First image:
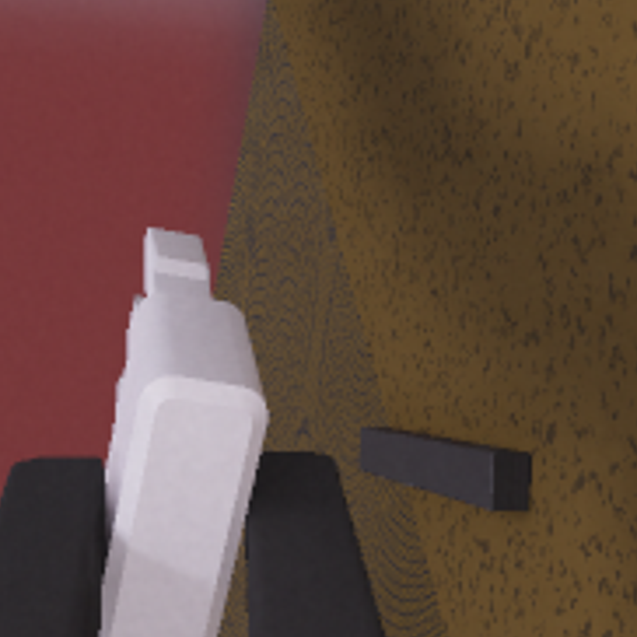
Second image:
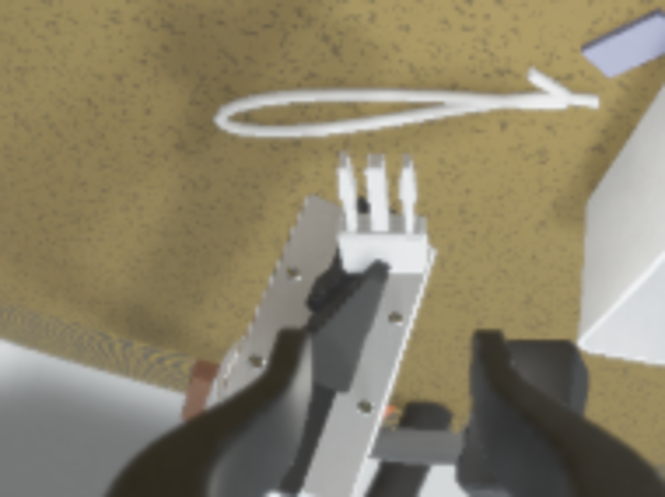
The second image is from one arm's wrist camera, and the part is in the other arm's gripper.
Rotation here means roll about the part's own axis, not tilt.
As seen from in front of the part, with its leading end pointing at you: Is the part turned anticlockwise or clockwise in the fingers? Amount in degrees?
Anticlockwise, 12.9°
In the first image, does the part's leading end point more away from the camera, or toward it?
Away
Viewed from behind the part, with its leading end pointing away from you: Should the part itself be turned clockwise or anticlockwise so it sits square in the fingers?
Anticlockwise
